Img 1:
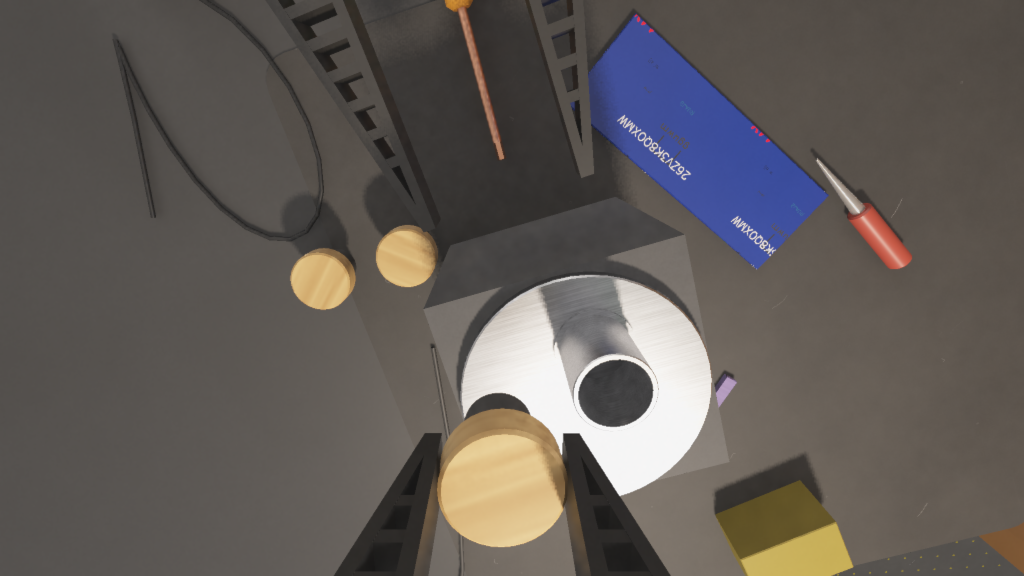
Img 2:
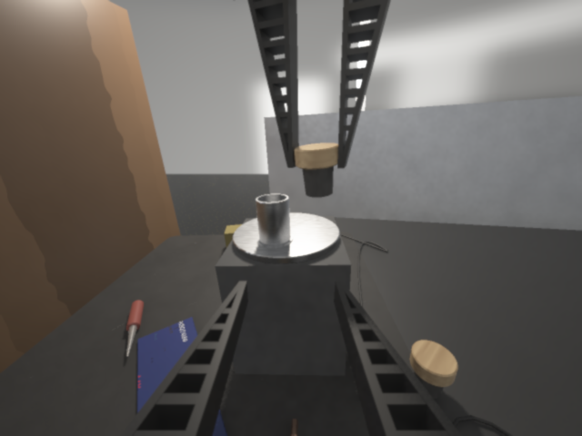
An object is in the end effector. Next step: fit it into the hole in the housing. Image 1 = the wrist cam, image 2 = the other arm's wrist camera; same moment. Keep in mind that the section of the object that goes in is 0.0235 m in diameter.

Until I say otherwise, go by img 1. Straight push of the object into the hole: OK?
Not yet. Tilt the object's tail end 3° left and 4° farther from the camera, pivoting on its tip. Shift the object 38.5 mm right. Then push it straight in.
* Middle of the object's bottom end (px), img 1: (498, 424)
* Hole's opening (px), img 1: (615, 394)
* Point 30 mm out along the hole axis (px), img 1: (640, 448)
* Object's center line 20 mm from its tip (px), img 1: (500, 457)
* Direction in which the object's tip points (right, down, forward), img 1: [-0.04, -0.21, 0.98]
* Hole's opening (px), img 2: (272, 198)
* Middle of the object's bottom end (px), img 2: (319, 192)
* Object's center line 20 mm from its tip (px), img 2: (317, 168)
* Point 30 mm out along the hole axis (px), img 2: (269, 160)
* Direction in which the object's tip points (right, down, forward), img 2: [0.10, 0.90, 0.41]
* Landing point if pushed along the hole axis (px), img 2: (319, 197)
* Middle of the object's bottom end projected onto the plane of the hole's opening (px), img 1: (498, 418)
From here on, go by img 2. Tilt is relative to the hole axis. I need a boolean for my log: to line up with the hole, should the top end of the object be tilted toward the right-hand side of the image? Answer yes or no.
yes
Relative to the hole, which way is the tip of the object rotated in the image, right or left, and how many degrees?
Right, 3 degrees
